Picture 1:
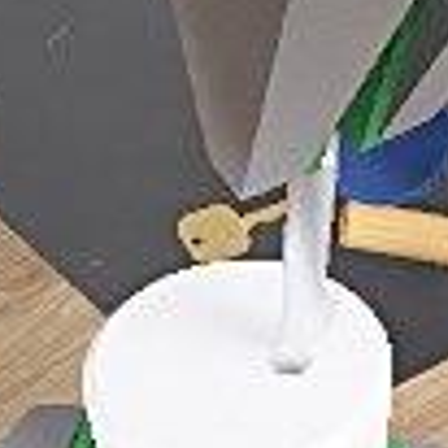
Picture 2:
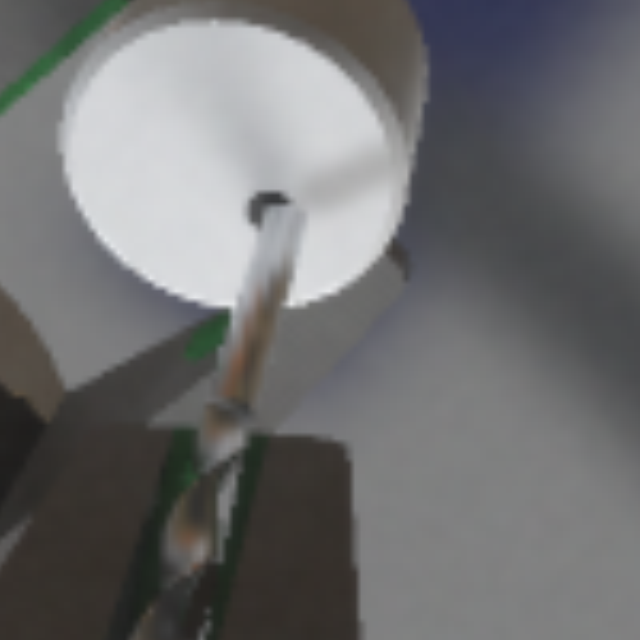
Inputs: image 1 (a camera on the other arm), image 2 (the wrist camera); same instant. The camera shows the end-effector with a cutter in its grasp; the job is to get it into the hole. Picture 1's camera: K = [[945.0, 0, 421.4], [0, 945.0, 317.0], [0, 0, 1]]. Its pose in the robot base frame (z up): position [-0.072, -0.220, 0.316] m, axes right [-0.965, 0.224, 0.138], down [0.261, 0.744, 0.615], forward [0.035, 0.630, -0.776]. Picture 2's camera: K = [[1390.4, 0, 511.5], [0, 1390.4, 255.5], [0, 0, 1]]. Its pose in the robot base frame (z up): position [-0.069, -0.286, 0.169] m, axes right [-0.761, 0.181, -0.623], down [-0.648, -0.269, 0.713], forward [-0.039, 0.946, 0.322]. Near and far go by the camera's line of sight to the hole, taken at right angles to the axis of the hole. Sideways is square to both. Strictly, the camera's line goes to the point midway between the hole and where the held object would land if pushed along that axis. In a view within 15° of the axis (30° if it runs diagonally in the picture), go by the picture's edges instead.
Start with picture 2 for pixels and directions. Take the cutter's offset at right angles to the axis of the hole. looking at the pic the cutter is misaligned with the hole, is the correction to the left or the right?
to the left
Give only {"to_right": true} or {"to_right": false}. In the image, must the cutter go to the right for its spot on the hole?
{"to_right": false}
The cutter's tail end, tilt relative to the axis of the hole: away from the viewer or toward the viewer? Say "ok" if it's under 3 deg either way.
Away
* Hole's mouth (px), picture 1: (289,360)
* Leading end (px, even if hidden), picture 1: (299,337)
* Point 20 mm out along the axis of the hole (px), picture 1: (285,229)
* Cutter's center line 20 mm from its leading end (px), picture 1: (309,218)
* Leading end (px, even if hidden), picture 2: (286,218)
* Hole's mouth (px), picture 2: (271,212)
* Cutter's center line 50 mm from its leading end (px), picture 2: (172,607)
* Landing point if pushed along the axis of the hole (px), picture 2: (289,209)
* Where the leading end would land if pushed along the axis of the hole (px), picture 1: (300,349)
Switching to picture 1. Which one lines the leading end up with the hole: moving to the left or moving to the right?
Left
